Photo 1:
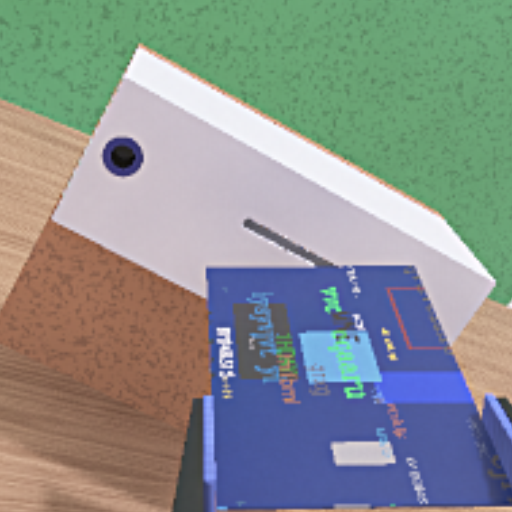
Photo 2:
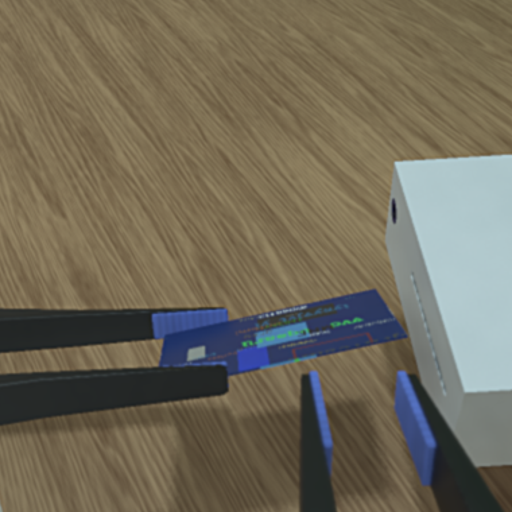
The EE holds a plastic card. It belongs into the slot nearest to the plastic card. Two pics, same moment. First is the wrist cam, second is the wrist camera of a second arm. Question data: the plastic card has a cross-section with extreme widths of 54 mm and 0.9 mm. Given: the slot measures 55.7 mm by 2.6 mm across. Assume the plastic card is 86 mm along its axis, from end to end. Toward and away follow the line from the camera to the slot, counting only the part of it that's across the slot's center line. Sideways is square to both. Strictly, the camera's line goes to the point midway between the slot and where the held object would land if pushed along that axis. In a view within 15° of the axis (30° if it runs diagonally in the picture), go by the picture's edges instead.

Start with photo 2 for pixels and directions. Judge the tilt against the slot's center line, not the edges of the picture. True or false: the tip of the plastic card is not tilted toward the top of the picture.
False
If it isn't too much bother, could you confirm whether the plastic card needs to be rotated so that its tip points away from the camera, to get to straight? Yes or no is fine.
Yes
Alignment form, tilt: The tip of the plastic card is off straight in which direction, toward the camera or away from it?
The tip is off straight by 3° toward the camera.
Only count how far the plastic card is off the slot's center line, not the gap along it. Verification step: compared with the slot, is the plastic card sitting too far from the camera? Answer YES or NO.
YES
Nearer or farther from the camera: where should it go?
nearer
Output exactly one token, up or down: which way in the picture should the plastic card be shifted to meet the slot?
down
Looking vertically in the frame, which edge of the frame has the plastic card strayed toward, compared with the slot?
The top edge
